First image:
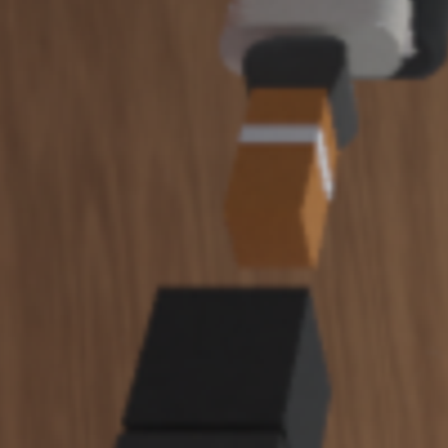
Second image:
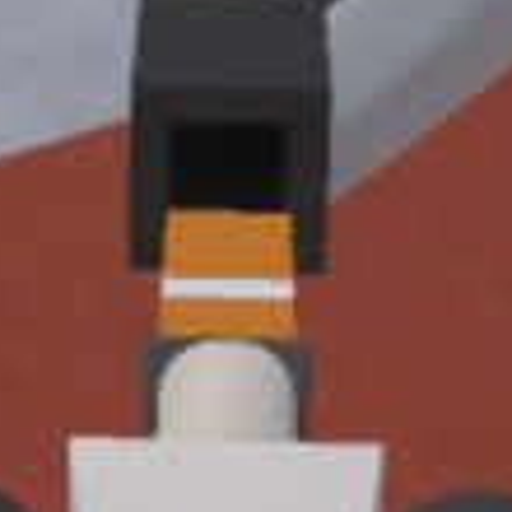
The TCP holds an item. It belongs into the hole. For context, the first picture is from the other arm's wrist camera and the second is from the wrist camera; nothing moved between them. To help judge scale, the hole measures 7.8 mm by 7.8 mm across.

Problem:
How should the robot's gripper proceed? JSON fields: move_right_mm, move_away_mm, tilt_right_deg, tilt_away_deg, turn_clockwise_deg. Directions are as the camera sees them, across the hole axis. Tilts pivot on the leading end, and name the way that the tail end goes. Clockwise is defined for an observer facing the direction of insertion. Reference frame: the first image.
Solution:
{"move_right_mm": 0.0, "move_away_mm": 0.0, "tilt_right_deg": 0, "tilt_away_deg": 0, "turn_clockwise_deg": 0}
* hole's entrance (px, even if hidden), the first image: [247, 340]
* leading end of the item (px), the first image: [269, 240]
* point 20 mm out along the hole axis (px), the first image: [279, 194]
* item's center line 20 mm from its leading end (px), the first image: [298, 107]
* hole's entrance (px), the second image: [228, 180]
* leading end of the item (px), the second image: [227, 266]
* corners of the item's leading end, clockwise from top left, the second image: [167, 208], [290, 211], [286, 322], [166, 319]
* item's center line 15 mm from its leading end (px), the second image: [226, 379]
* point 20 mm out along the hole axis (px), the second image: [227, 313]
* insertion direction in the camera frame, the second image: [0.02, -0.32, 0.95]
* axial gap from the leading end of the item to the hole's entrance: 13.3 mm
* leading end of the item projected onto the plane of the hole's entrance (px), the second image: [228, 180]
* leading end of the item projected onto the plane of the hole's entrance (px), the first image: [247, 340]
